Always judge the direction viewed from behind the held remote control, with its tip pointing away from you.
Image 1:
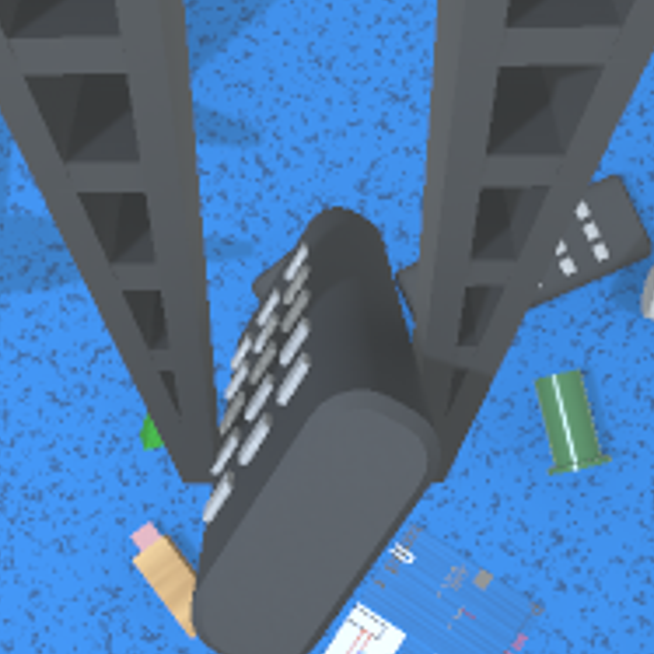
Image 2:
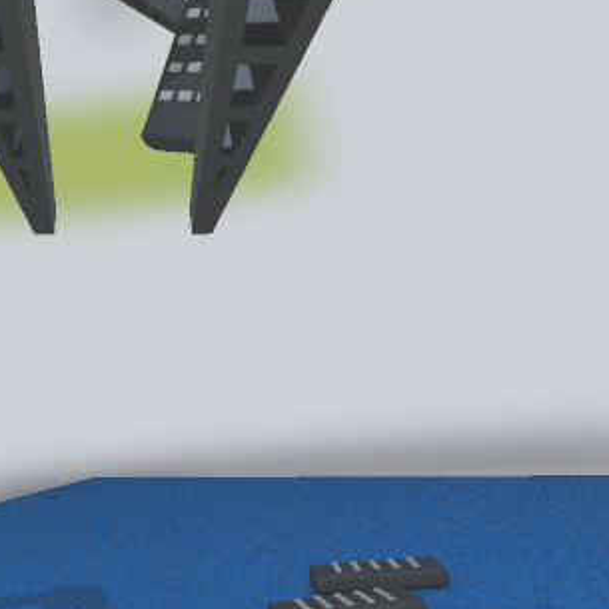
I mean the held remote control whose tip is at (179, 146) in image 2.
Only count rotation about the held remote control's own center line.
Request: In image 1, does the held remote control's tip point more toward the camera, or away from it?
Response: away
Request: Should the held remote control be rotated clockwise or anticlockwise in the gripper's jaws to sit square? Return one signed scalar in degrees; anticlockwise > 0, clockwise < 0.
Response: 32
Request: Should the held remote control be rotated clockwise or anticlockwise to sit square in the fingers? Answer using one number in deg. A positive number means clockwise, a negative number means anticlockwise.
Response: -32
